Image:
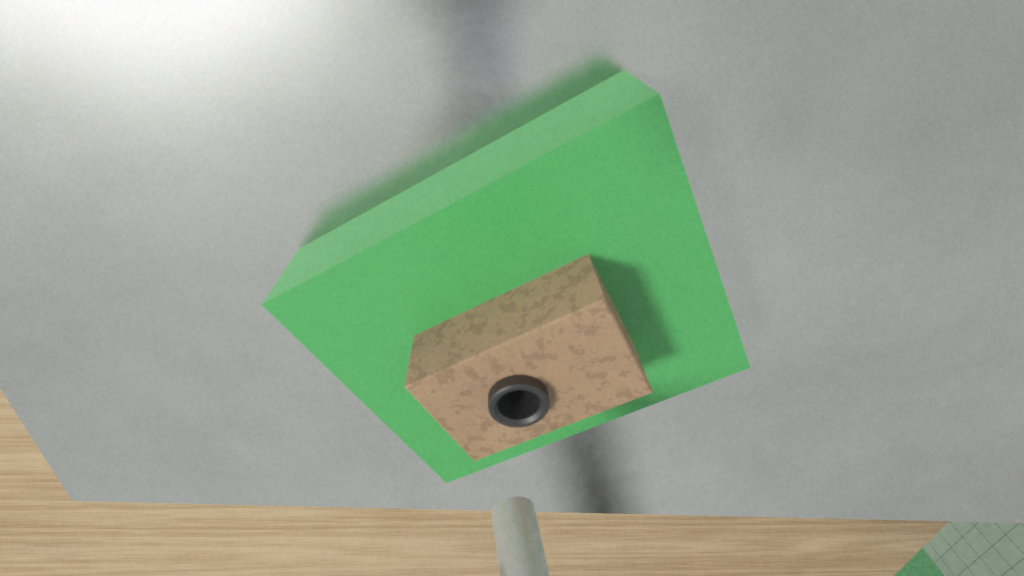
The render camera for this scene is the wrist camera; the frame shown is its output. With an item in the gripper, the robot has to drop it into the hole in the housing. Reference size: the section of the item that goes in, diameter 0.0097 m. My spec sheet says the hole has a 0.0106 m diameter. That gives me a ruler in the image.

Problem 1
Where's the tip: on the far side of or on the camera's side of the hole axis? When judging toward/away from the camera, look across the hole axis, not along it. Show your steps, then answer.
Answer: Tip at (512, 510), hole at (519, 407)
Gap along the axis ≈ 20.3 mm
Pushed straight in, it lands at (508, 436)
Its miss has a component of 27.8 px away from the camera
Scale that way ≈ 2.68 px/mm
Offset = 27.8 / 2.68 = 10.4 mm
Final answer: Far side
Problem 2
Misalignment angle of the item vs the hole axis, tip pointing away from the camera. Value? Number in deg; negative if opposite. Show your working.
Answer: If it were straight, the item would be seen about 59° from end-on
It's seen about 57° from end-on
Its back end leans 59 - 57 = 2° towards the camera, so its tip points away from the camera
Final answer: 2
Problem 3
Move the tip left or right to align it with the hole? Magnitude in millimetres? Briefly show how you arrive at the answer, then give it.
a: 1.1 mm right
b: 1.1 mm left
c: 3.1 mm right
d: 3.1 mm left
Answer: Tip at (512, 510), hole at (519, 407)
Gap along the axis ≈ 20.3 mm
Pushed straight in, it lands at (508, 436)
Its miss has a component of 12.3 px left
Scale that way ≈ 3.96 px/mm
Offset = 12.3 / 3.96 = 3.1 mm
Final answer: c
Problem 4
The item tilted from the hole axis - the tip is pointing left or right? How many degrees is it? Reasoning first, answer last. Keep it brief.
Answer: Tip at (512, 510)
10 mm back along its center line: (520, 554)
If it were straight, that would be at (515, 556)
The difference has a component of 5.5 px right
At about 4.87 px/mm, that's 5.5 / 4.87 = 1.1 mm
Its back end leans asin(1.1 / 10) = 6° that way, so its tip points left
Final answer: 6° left
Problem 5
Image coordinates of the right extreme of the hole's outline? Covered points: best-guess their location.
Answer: (540, 406)
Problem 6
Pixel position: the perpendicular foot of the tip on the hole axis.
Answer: (525, 481)
